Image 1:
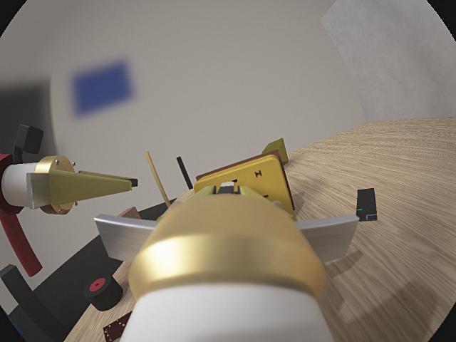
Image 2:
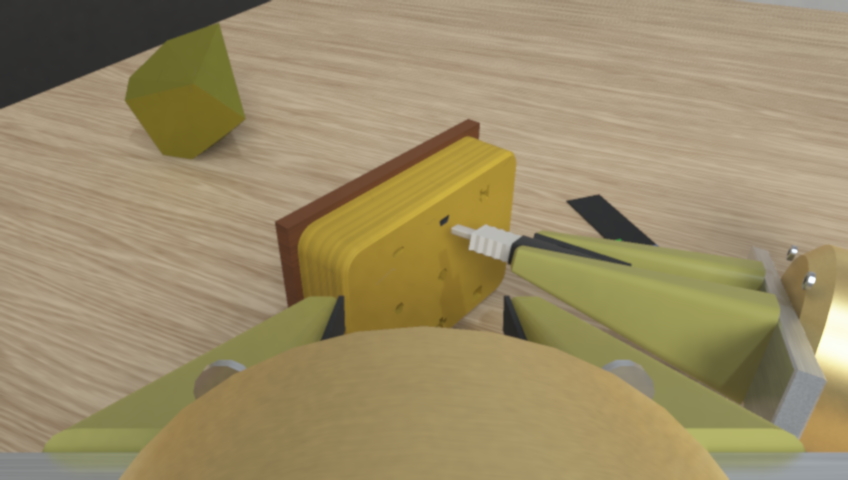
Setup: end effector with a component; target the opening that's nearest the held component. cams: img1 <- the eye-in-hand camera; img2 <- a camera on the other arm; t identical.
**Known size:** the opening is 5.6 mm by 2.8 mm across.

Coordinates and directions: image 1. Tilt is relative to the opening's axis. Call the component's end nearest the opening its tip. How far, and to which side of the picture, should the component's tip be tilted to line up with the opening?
8° to the right
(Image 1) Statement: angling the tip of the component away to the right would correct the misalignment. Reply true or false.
true
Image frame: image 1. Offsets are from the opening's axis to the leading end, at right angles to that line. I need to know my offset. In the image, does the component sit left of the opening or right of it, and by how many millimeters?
Left of it, 4.3 mm
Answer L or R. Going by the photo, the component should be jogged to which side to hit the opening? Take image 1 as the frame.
R
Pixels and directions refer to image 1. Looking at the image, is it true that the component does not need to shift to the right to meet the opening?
No
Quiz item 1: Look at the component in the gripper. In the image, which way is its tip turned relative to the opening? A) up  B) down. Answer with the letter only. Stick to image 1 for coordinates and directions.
B
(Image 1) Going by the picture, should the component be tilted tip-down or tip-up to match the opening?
tip-up
